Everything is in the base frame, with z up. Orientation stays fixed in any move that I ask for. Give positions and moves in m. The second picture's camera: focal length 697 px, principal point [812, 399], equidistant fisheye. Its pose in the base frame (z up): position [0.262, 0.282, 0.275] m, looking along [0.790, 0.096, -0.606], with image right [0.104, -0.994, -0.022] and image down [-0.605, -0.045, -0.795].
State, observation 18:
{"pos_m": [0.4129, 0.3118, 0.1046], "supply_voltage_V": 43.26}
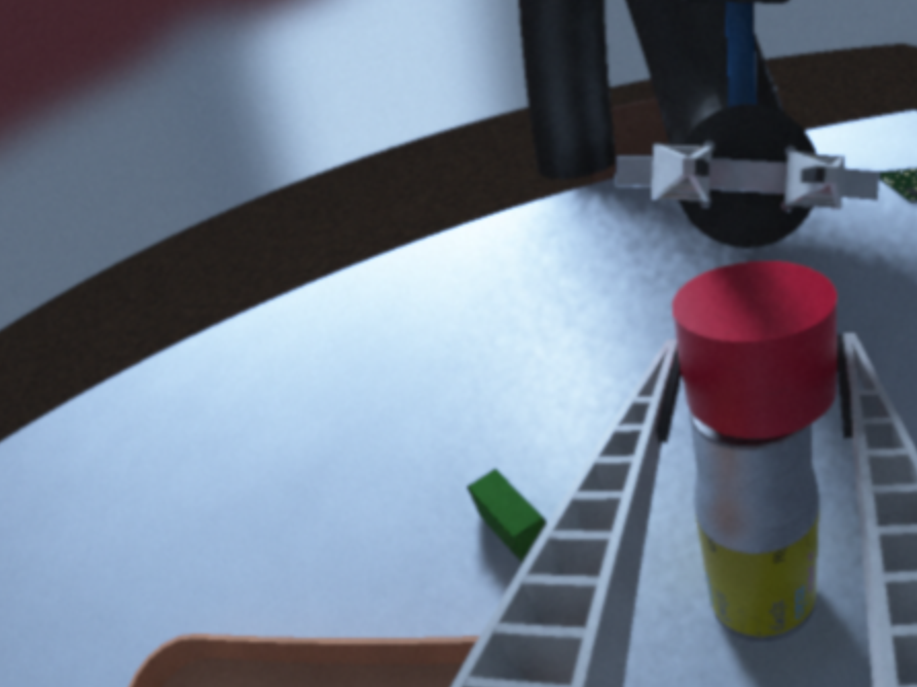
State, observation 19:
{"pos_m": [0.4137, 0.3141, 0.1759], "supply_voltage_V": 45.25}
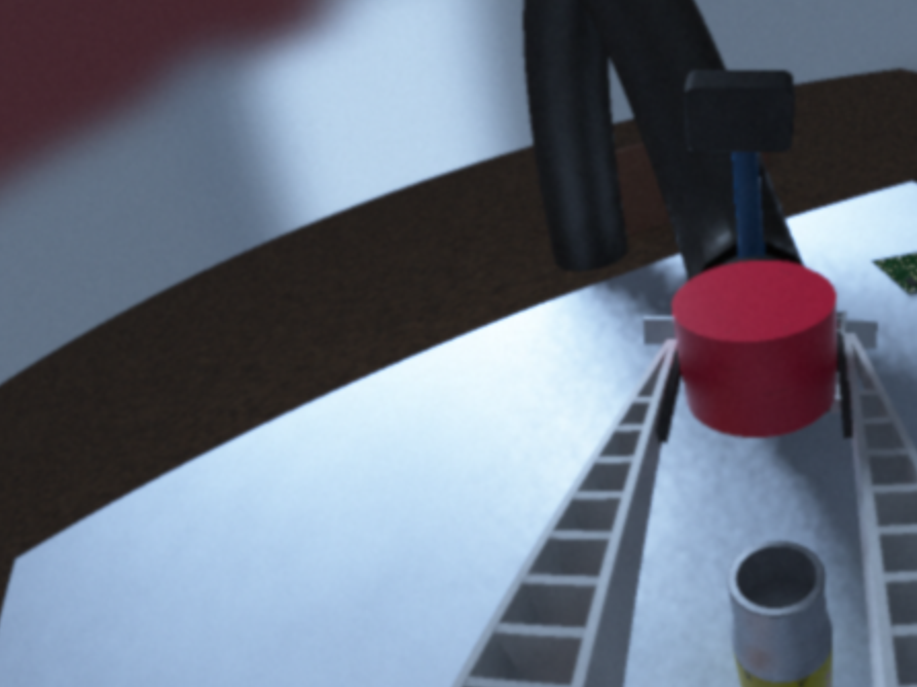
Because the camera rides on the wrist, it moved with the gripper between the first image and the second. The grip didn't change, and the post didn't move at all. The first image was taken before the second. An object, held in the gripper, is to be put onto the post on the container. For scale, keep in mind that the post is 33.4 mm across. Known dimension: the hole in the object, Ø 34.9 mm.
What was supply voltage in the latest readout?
45.25 V

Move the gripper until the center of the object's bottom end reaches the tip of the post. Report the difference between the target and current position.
[0.0008, 0.0007, -0.0783]

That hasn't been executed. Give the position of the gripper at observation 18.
[0.4129, 0.3118, 0.1046]
